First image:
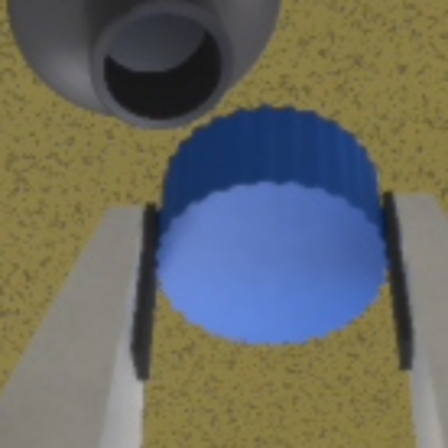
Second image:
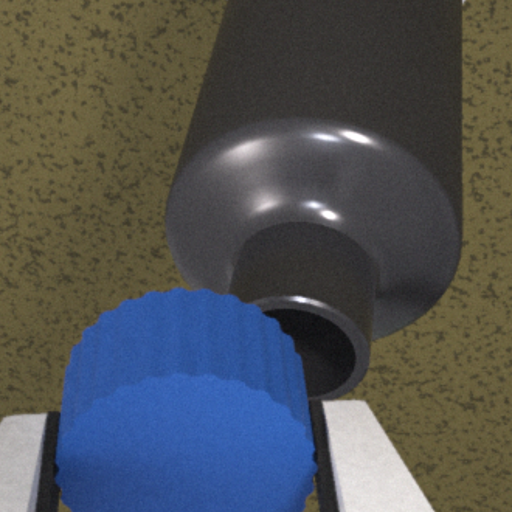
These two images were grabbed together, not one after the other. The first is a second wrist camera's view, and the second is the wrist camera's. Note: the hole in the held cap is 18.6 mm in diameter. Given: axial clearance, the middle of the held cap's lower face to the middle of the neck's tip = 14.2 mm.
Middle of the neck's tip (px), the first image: [163, 68]
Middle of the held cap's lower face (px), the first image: [270, 190]
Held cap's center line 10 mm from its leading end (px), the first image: [271, 254]
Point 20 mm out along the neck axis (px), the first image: [186, 161]
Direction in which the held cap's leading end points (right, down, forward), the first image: [-0.01, -0.50, 0.86]
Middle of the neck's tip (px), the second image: [292, 354]
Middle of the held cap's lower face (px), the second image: [184, 384]
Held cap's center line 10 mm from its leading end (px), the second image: [185, 457]
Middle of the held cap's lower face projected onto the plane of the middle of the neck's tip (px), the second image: [208, 286]
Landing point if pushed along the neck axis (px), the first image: [246, 124]
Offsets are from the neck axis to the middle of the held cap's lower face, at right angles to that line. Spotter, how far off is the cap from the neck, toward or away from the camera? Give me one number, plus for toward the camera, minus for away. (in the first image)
-10.6 mm
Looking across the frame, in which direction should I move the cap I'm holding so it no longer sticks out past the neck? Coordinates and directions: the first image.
To the left.
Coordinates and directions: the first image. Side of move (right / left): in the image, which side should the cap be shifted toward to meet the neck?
Left
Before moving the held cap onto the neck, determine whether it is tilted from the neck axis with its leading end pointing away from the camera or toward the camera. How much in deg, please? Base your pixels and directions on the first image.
4° toward
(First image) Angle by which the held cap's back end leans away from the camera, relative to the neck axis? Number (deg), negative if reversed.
4
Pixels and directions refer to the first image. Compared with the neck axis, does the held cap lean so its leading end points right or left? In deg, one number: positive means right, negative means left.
12
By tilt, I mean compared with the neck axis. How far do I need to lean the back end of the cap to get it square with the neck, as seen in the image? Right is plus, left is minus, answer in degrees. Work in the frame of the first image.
12°
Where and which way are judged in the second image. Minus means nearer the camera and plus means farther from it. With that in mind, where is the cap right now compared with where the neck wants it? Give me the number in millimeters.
-7.6 mm
